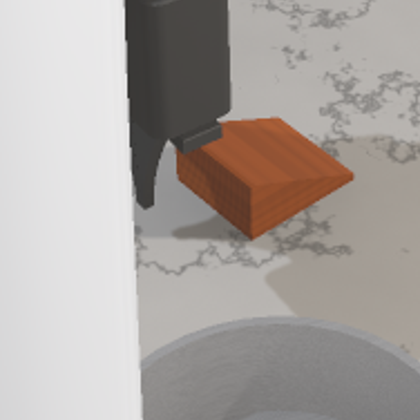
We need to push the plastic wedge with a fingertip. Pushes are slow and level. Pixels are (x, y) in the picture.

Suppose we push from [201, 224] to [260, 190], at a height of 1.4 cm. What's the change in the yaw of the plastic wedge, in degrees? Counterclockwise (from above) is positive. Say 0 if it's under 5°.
14
